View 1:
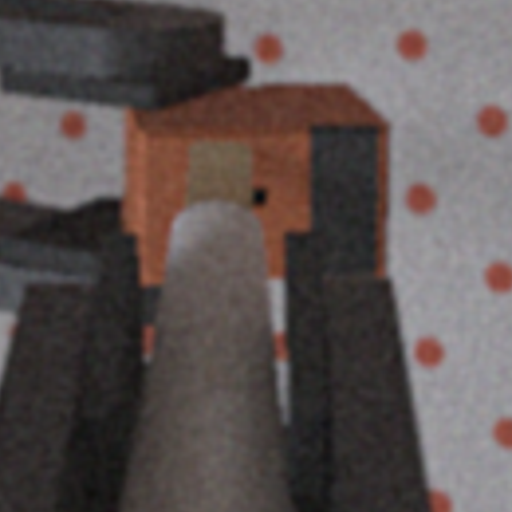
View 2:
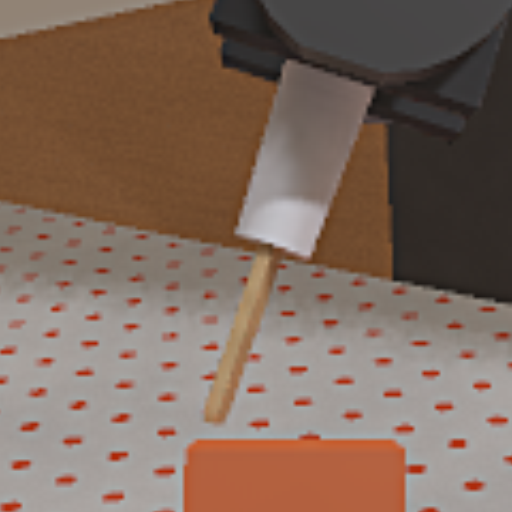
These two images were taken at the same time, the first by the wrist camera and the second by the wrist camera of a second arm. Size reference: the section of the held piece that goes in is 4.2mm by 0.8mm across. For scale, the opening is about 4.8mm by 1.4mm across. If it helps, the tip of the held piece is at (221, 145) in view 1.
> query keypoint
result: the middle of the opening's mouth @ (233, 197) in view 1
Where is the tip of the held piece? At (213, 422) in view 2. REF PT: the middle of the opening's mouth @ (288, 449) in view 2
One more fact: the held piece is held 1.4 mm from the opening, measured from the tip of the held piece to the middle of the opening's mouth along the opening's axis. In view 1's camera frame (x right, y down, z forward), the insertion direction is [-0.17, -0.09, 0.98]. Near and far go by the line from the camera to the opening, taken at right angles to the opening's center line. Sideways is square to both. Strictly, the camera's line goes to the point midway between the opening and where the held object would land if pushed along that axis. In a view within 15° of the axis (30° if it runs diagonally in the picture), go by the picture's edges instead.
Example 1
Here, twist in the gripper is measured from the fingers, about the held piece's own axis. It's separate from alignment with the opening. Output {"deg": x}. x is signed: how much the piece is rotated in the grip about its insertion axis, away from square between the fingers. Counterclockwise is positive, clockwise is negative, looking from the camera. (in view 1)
{"deg": -6}

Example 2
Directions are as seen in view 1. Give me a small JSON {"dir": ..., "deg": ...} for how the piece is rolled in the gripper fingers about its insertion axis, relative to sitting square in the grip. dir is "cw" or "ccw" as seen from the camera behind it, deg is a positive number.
{"dir": "cw", "deg": 6}

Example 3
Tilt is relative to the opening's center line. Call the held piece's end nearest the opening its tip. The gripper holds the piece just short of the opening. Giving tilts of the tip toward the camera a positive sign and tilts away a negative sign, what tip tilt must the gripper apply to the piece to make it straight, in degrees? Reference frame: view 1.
-13°

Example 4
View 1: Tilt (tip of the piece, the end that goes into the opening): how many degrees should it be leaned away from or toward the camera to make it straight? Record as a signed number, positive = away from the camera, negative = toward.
13°

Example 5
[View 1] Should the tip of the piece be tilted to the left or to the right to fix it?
The tip should be tilted to the left.

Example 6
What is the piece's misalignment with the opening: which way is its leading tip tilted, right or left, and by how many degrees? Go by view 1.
Right, 15 degrees

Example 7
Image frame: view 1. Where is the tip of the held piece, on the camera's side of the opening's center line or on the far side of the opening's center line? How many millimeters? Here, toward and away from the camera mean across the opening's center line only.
4 mm to the camera's side
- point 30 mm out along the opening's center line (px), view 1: (311, 353)
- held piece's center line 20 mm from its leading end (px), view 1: (214, 333)
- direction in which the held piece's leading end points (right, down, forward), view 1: [-0.02, -0.40, 0.92]
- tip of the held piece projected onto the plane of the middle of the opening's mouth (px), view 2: (212, 447)
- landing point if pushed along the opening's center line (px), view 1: (218, 141)

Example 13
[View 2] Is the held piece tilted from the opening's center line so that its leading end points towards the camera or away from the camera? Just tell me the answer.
away

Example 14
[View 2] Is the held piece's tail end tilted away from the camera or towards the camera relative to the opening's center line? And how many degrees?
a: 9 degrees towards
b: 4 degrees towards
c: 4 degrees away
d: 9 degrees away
a
